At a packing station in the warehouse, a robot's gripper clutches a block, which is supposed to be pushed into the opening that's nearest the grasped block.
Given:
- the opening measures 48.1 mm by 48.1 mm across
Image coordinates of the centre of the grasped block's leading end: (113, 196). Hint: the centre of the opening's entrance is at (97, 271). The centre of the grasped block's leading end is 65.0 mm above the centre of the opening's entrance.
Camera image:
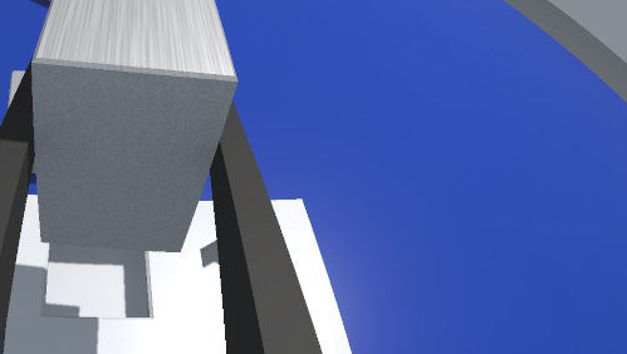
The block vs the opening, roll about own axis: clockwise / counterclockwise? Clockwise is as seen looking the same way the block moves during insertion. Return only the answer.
clockwise

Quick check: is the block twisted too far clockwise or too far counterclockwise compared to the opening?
clockwise

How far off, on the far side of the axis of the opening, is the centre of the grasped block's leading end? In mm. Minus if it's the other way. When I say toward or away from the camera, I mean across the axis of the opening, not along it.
-3.0

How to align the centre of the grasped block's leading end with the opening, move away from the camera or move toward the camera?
away
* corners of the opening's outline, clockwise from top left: (50, 228), (143, 231), (150, 316), (44, 313)
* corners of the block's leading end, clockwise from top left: (59, 146), (170, 156), (177, 251), (44, 241)
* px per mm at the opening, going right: 2.1
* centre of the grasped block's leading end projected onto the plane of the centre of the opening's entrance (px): (102, 277)
